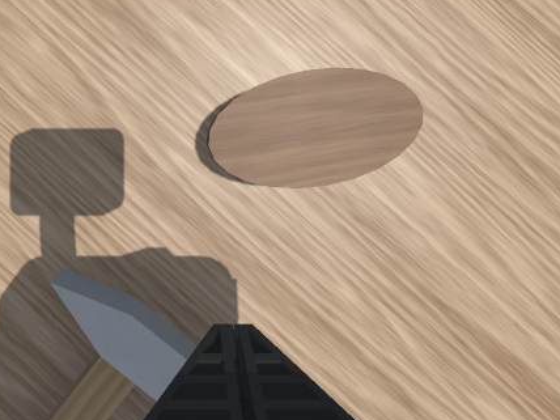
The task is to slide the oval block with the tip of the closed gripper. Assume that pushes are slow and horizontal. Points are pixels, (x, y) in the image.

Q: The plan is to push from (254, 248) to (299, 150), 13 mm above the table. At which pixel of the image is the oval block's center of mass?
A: (308, 127)

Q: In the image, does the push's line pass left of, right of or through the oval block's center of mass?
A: Through it

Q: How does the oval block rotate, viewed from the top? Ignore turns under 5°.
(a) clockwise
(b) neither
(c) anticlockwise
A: b
